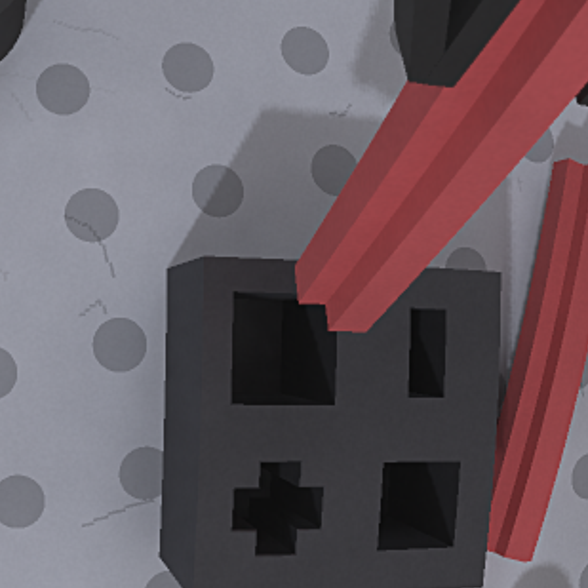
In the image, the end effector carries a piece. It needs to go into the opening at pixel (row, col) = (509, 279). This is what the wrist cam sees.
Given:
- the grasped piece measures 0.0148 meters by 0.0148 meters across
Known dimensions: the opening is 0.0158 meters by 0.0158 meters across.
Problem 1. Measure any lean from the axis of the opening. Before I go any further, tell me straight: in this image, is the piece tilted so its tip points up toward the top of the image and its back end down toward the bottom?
No
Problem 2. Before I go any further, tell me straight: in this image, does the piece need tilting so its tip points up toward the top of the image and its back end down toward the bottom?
Yes
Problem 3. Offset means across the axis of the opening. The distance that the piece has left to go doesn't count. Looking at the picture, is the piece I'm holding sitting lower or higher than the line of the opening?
higher
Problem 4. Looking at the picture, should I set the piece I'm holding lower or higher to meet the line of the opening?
lower
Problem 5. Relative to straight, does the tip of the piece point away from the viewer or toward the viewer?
away
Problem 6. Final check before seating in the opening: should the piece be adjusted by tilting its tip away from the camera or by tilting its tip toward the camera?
It should be adjusted by tilting its tip 7° toward the camera.
